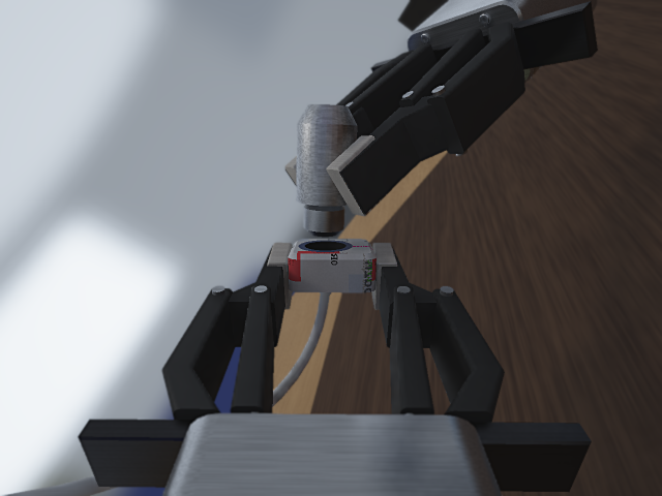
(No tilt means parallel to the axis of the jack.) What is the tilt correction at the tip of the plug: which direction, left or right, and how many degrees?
Right, 2°

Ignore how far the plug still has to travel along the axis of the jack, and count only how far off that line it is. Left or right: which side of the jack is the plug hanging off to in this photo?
left

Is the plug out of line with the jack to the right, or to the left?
left

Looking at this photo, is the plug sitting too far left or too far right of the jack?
It's sitting too far left.

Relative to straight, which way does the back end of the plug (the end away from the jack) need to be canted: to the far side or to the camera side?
Far side
